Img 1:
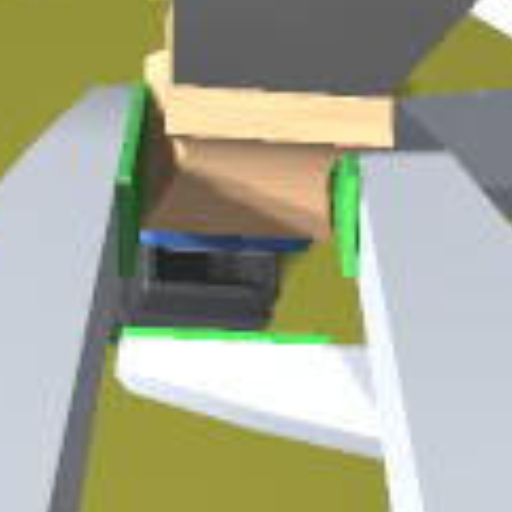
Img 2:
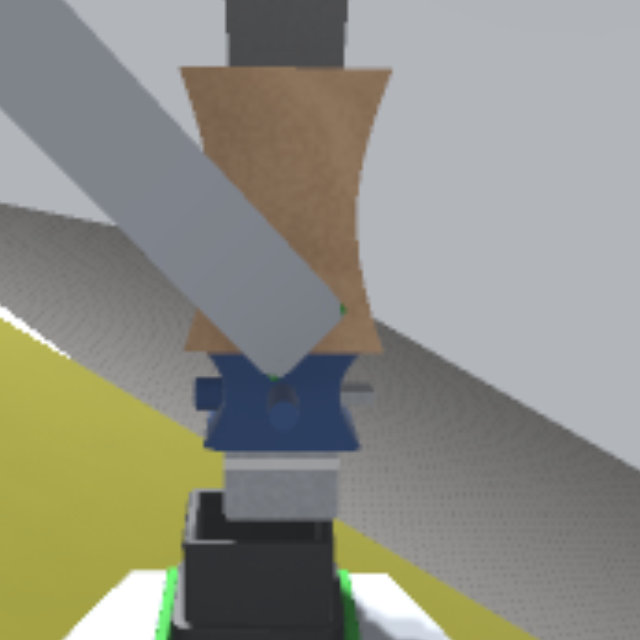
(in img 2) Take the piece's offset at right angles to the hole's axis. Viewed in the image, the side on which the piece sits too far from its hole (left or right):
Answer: Right

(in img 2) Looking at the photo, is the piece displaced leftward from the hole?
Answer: No

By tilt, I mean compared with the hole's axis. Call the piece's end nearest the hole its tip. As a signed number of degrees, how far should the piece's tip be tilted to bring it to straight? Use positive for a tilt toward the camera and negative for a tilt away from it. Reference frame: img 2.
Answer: -6°

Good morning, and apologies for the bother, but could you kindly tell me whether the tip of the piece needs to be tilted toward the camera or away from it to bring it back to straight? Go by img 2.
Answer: Away

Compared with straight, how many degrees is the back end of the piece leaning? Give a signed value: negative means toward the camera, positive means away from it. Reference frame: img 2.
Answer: +6°
